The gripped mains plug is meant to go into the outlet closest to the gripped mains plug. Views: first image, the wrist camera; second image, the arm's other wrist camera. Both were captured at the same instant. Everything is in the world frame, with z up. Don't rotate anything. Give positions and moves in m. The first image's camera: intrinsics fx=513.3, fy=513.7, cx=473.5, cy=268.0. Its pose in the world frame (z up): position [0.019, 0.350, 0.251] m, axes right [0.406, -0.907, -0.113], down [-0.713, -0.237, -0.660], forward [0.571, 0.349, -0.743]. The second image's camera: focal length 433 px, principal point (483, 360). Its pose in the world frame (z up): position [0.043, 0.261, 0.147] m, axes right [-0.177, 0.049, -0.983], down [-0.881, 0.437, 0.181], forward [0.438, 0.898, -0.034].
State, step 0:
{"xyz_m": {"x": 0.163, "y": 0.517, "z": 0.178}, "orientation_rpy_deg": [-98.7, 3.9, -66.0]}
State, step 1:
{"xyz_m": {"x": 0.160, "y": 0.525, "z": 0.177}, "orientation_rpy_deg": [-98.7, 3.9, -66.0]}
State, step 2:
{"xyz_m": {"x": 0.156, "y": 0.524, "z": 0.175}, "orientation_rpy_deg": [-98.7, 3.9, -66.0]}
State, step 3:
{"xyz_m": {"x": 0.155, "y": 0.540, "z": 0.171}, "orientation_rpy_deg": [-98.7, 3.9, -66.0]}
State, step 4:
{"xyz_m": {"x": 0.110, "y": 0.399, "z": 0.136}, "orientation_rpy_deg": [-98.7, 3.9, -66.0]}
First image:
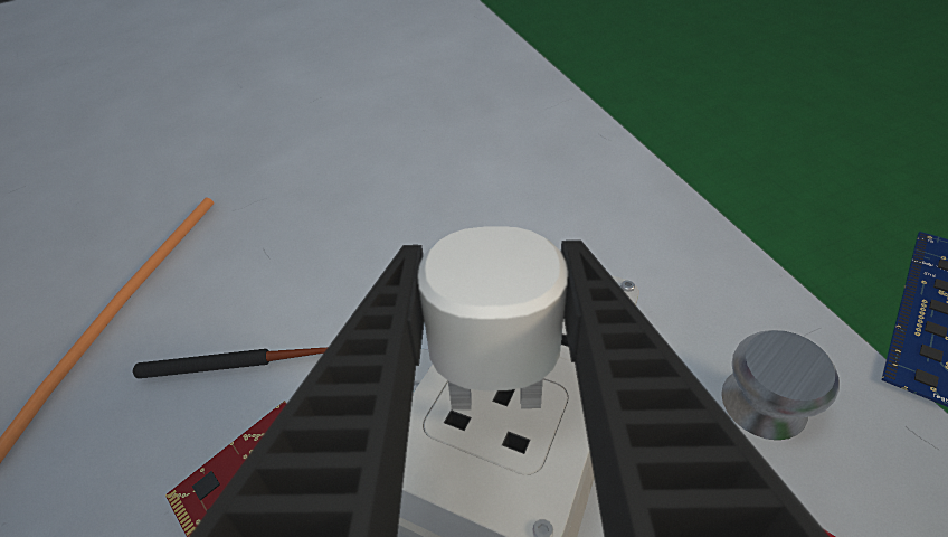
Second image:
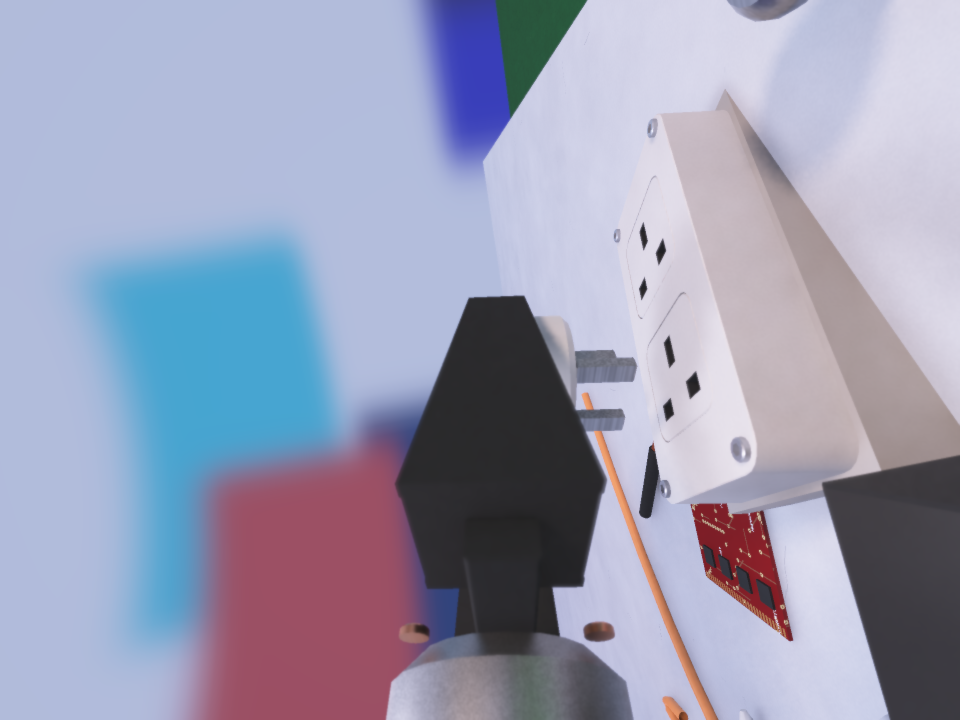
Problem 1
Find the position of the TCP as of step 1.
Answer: {"x": 0.160, "y": 0.525, "z": 0.177}
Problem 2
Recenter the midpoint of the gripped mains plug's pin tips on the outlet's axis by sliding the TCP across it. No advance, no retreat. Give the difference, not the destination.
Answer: {"x": 0.001, "y": 0.000, "z": 0.000}
